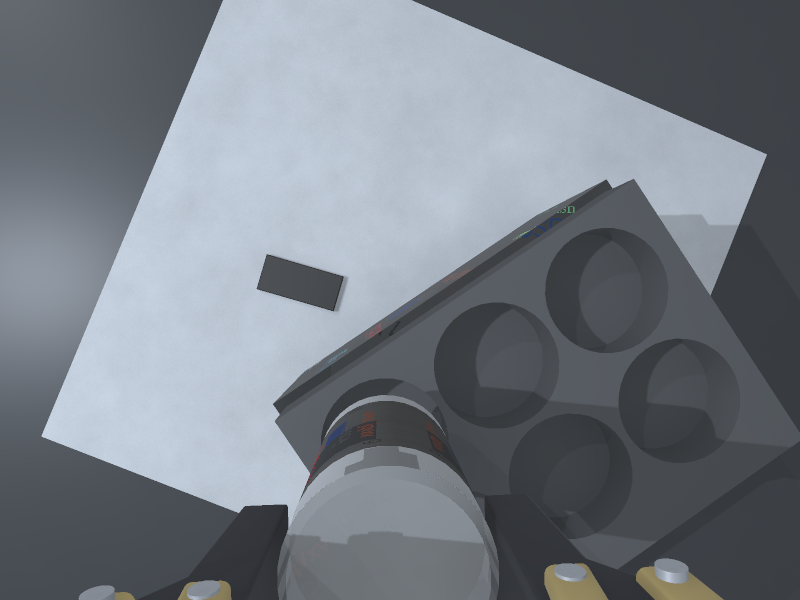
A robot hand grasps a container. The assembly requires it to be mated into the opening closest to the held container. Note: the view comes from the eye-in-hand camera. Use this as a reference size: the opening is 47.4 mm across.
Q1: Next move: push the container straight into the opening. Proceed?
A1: Yes. It's lined up and straight, so guide it straight in.
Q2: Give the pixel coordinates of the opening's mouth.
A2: [385, 441]
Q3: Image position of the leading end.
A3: [385, 457]
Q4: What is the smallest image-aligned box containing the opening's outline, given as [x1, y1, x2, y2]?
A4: [321, 378, 448, 505]
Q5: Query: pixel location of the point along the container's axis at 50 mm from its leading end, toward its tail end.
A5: [387, 514]
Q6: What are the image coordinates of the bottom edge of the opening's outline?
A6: [385, 505]
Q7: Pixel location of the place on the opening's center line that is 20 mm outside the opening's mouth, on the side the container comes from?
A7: [386, 456]
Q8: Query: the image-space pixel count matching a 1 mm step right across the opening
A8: 2.7
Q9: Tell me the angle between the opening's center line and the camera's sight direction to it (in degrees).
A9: 14°
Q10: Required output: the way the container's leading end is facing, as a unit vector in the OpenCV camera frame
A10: [-0.03, 0.00, 1.00]
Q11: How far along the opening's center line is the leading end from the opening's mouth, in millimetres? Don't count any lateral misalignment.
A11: Can't tell exactly from nearly end-on: roughly 10 to 33 mm. A side view would help.
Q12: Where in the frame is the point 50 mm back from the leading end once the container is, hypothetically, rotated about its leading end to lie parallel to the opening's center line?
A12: [388, 514]
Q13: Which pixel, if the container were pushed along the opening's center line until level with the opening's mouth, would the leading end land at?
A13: [384, 443]
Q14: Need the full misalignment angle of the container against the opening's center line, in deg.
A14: 1°
